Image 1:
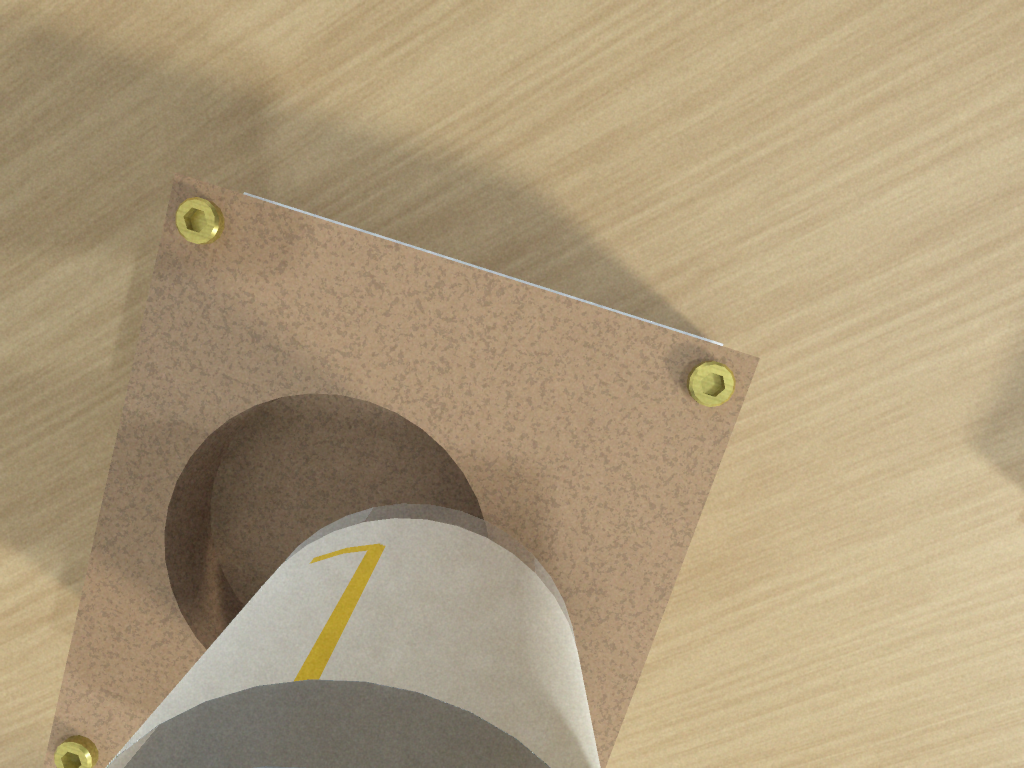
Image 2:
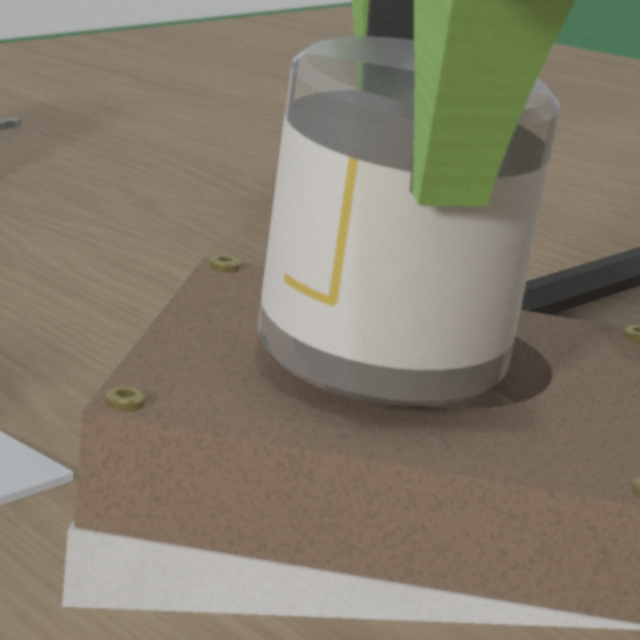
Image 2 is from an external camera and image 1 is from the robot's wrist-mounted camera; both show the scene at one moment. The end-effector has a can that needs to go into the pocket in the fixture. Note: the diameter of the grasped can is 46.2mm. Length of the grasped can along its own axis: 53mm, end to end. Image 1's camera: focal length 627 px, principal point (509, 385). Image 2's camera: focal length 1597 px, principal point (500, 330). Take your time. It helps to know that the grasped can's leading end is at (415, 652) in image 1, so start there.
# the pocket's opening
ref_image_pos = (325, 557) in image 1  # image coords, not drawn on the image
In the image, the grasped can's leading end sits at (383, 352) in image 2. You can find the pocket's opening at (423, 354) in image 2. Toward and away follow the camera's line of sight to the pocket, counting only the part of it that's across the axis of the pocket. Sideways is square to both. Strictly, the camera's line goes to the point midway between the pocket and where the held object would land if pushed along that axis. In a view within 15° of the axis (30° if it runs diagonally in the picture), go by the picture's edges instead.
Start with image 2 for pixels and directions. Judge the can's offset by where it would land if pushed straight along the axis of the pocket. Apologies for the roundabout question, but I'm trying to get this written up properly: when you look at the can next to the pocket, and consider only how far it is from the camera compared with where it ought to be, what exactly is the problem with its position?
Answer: It's too close to the camera
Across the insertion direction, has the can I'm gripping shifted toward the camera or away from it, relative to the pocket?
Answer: It has shifted toward the camera.
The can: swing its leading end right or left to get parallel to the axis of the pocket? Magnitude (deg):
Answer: 1° right
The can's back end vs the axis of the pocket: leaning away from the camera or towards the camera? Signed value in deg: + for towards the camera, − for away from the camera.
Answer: +3
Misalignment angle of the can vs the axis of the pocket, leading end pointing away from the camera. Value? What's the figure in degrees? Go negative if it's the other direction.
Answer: +3
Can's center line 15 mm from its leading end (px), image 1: (397, 720)
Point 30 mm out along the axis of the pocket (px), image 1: (227, 671)
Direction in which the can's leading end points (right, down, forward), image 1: [0.00, -0.13, 0.99]
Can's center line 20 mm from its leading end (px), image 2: (399, 251)
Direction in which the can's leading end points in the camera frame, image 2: [-0.17, 0.90, 0.39]
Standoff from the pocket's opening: 6.0 mm
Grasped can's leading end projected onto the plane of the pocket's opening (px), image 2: (378, 382)
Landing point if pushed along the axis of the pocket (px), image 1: (423, 630)
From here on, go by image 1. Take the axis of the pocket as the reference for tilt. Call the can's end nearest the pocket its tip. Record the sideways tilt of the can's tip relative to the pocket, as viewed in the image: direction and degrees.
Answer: Left, 3°
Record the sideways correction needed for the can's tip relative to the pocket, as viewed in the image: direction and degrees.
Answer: Right, 3°
